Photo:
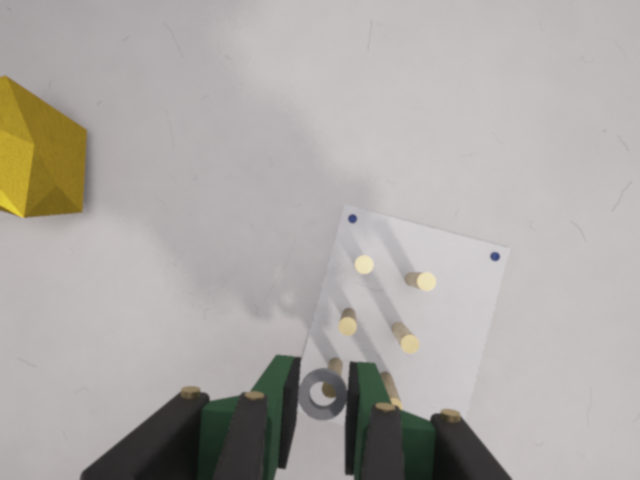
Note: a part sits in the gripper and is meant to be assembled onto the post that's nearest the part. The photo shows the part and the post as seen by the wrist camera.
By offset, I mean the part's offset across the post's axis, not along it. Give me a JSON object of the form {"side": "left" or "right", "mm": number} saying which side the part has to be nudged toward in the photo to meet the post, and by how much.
{"side": "right", "mm": 2}
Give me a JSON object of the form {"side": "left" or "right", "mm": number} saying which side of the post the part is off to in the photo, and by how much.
{"side": "left", "mm": 2}
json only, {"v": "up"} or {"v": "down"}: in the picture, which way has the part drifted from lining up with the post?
{"v": "up"}
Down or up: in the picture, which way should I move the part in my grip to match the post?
down
